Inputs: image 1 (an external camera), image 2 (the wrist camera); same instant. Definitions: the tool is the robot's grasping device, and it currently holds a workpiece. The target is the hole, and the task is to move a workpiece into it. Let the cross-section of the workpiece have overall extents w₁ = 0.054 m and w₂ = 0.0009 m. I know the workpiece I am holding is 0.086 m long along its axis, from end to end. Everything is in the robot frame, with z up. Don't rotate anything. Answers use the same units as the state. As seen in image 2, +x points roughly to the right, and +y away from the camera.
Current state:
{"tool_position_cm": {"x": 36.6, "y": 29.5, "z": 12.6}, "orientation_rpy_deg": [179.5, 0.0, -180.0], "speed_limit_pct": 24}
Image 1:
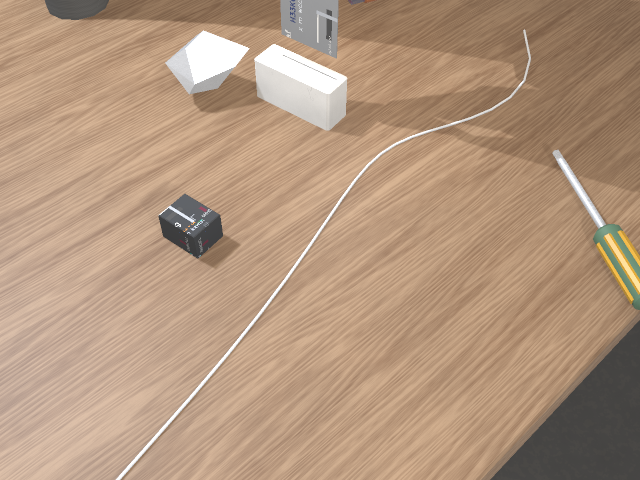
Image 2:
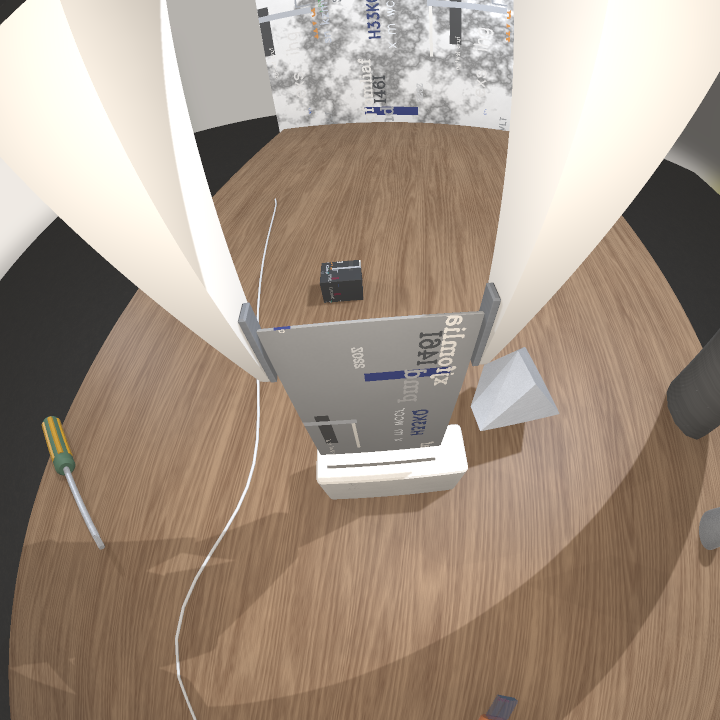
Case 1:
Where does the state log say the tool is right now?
{"x": 36.6, "y": 29.5, "z": 12.6}
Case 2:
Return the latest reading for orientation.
[179.5, 0.0, -180.0]
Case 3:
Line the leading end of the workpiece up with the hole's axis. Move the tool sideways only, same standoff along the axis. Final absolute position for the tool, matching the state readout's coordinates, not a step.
{"x": 36.6, "y": 29.5, "z": 12.6}
